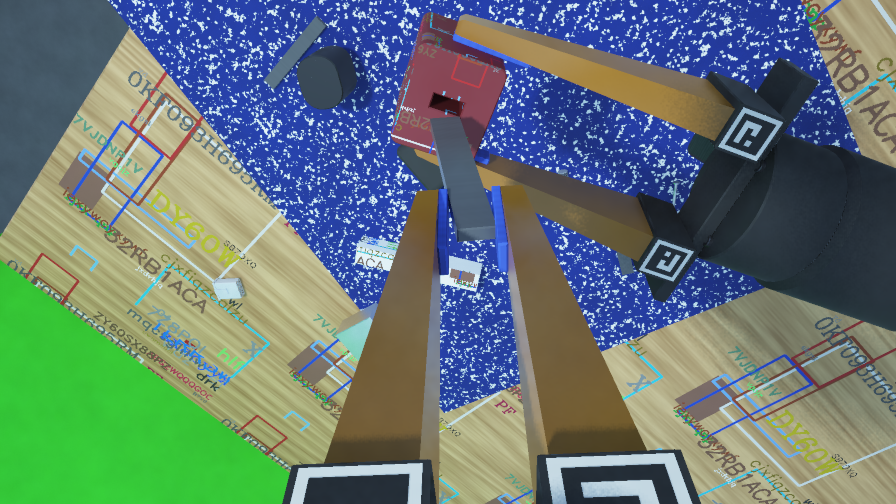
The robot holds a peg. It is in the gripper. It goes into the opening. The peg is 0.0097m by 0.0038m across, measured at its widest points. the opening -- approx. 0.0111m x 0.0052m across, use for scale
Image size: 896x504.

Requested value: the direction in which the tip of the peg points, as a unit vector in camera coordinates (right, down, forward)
[-0.12, -0.57, 0.81]
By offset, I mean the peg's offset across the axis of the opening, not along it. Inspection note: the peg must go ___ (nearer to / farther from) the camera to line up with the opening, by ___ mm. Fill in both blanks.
Nearer to, 2.0 mm
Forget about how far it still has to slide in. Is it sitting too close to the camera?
No
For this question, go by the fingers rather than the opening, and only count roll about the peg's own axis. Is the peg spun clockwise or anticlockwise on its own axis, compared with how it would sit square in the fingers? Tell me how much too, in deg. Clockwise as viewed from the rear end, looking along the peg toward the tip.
Clockwise, 2°
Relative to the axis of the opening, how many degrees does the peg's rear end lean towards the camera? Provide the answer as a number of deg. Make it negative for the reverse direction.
-1
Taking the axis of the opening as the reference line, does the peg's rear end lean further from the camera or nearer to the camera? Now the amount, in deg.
Further, 1°
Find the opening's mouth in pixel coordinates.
[447, 105]
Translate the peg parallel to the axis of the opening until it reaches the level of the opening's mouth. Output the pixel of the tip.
[445, 111]
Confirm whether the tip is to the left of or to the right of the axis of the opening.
Left
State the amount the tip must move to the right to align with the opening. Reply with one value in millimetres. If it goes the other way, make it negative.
0.7
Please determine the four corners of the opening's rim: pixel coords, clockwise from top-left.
[434, 93], [464, 103], [459, 117], [429, 107]
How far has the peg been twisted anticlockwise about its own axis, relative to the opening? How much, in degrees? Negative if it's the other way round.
21
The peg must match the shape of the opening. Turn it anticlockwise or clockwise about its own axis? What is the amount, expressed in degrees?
Clockwise, 21°
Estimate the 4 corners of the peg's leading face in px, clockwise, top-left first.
[429, 117], [459, 115], [459, 126], [430, 128]
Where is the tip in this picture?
[444, 122]
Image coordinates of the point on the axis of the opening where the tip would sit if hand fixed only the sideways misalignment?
[446, 116]
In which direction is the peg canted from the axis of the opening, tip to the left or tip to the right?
Left
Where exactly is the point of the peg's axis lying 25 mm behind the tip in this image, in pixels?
[454, 156]
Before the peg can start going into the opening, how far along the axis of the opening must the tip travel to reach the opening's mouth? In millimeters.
10.0 mm
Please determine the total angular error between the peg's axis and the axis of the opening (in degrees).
7°
